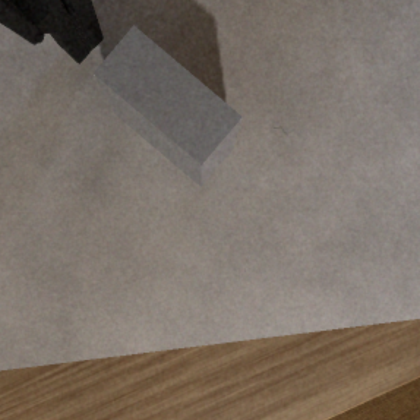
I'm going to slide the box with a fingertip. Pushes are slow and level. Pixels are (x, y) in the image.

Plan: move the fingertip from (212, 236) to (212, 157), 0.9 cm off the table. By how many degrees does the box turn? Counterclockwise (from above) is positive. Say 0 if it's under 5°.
20
